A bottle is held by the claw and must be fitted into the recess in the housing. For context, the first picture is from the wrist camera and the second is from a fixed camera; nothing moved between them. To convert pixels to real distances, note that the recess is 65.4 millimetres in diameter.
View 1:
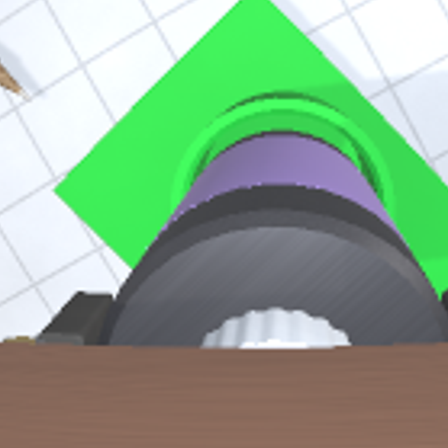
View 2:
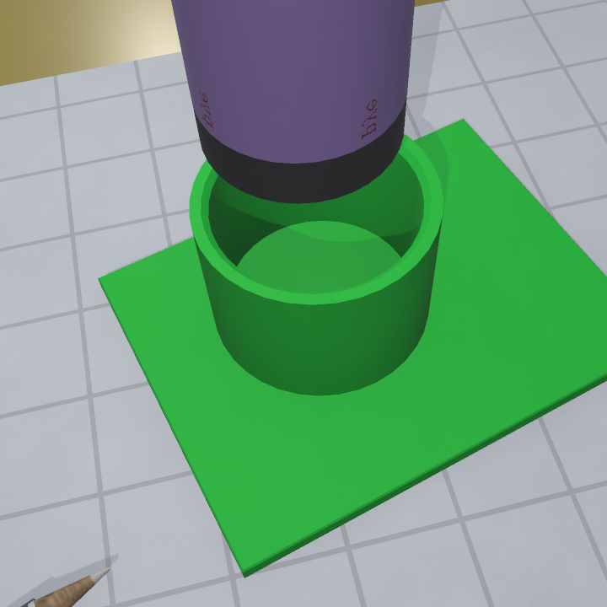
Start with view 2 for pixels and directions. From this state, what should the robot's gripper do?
It's lined up and straight, so slide it straight in.
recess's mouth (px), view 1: (282, 210)
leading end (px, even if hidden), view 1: (281, 221)
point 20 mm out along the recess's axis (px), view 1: (282, 224)
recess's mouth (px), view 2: (315, 198)
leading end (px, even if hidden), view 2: (301, 129)
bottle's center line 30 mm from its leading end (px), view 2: (296, 41)
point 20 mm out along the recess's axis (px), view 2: (313, 152)
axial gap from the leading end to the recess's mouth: 29 mm
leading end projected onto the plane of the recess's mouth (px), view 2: (306, 197)
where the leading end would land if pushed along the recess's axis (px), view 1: (282, 202)
